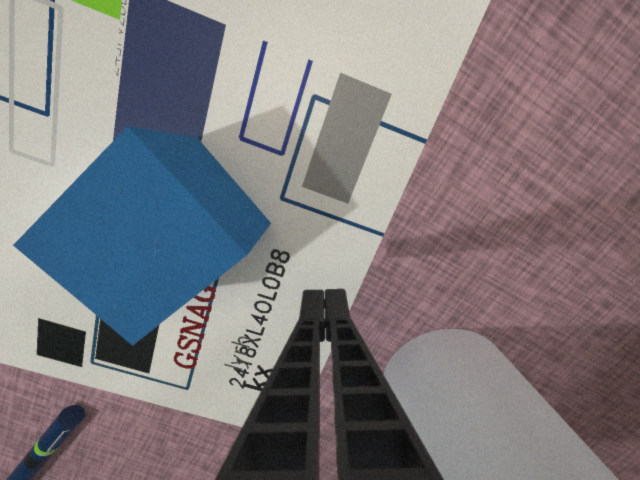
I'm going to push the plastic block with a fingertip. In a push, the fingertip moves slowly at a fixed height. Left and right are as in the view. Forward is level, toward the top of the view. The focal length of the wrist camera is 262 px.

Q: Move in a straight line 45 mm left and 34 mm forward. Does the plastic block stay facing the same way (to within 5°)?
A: No

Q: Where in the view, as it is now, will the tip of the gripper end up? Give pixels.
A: (219, 226)

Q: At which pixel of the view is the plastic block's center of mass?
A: (167, 232)
